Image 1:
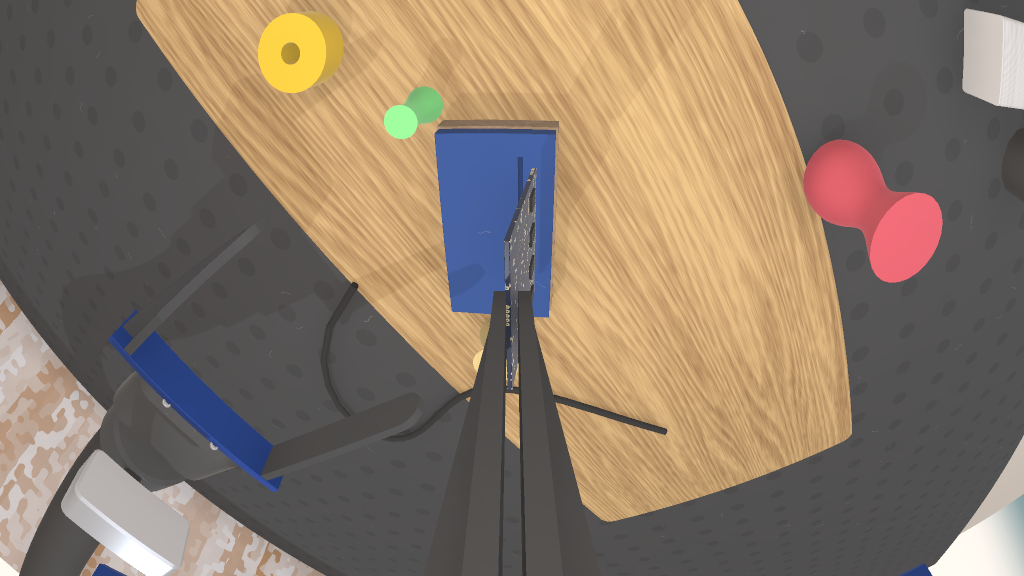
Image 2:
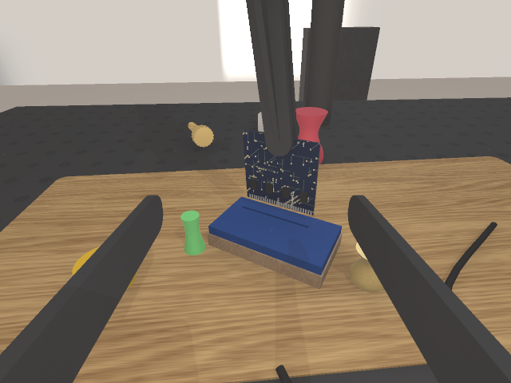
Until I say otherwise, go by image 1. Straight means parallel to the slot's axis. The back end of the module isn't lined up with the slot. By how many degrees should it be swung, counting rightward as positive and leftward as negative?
+3.3°

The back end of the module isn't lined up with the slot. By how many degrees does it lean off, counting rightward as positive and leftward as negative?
-3.3°

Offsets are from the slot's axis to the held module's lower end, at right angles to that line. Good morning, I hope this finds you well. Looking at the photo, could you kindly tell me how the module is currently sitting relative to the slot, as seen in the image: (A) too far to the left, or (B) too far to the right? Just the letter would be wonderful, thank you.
B
